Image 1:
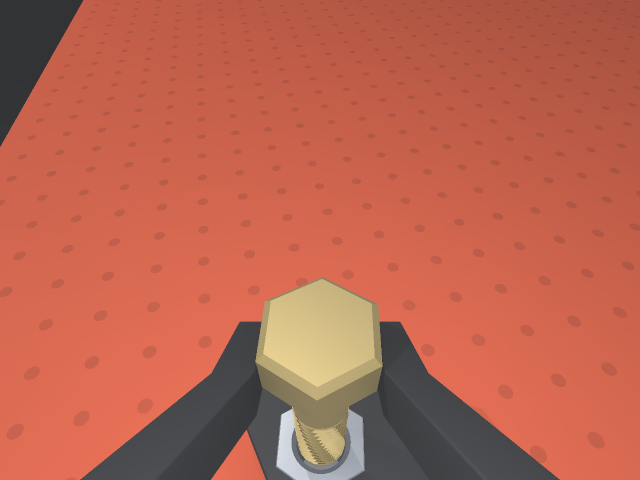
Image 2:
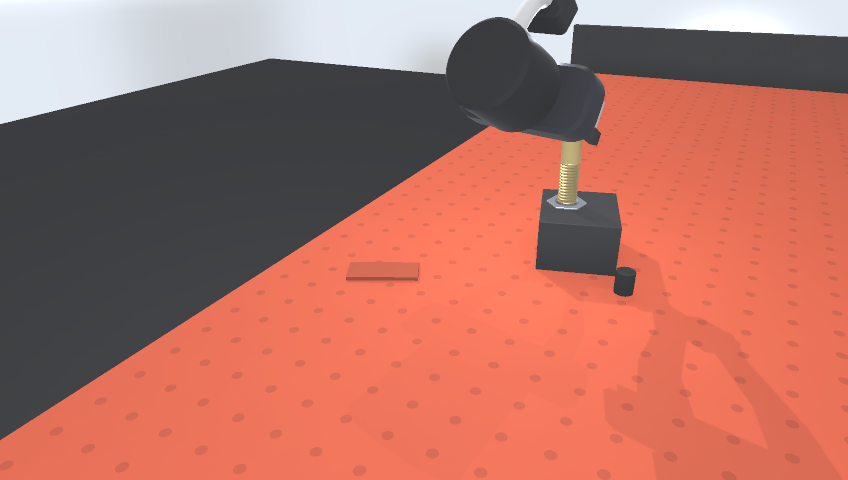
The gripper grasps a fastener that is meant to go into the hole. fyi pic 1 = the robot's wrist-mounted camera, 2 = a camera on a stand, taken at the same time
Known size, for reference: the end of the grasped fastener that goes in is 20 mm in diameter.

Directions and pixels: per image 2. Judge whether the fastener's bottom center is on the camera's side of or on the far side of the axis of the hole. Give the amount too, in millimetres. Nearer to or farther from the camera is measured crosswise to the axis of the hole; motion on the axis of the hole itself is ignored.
0.0 mm
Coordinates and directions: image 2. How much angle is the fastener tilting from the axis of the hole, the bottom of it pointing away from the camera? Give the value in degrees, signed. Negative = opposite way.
0
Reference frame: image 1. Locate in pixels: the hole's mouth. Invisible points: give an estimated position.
[321, 440]
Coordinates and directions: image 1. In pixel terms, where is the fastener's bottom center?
[321, 440]
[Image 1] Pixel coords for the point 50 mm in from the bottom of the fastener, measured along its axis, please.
[320, 390]
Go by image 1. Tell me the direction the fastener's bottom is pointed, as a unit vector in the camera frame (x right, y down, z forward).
[0.00, 0.68, 0.73]
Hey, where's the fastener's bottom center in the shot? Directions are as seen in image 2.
[566, 201]
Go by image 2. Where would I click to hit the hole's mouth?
[566, 201]
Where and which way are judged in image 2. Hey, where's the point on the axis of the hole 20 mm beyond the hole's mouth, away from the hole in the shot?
[568, 183]
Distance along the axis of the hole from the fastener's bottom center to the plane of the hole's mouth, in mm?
0.2 mm
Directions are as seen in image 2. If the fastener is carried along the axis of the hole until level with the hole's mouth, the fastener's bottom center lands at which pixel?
[566, 201]
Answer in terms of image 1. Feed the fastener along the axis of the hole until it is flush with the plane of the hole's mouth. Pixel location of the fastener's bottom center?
[321, 440]
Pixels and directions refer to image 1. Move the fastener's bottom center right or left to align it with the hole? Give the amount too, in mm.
0.0 mm
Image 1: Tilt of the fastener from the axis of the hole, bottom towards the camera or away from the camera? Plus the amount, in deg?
0°
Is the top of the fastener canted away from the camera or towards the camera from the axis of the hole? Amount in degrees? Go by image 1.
0°
